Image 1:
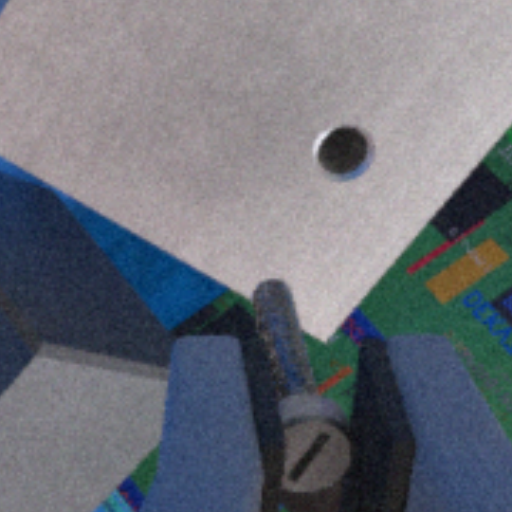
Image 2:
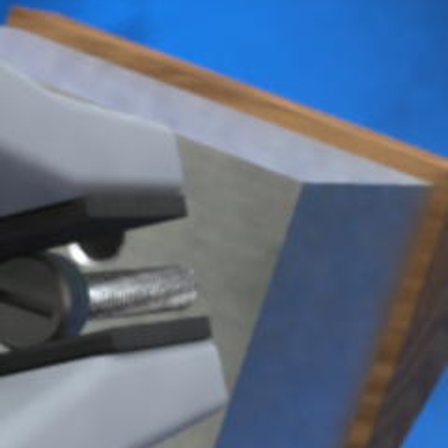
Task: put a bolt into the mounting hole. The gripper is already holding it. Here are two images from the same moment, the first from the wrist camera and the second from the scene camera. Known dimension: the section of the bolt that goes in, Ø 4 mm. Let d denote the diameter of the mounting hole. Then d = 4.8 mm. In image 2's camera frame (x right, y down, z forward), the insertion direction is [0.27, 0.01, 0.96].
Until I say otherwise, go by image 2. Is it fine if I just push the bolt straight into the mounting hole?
No. Shift the bolt 5.1 mm up in the image and 11.5 mm away from the camera. Then push it straight in.
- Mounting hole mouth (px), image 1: (343, 153)
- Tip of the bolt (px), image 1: (271, 295)
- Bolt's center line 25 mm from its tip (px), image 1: (305, 444)
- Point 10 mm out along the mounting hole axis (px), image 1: (359, 202)
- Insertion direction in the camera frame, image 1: [-0.01, -0.64, 0.77]
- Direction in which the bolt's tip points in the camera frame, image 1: [-0.01, -0.62, 0.79]
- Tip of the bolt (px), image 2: (178, 287)
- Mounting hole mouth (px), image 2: (96, 235)
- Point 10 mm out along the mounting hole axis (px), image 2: (45, 237)
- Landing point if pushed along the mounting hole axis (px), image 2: (215, 284)
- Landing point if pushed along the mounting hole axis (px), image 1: (263, 254)

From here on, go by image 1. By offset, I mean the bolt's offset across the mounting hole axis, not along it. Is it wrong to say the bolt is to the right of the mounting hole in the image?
Yes
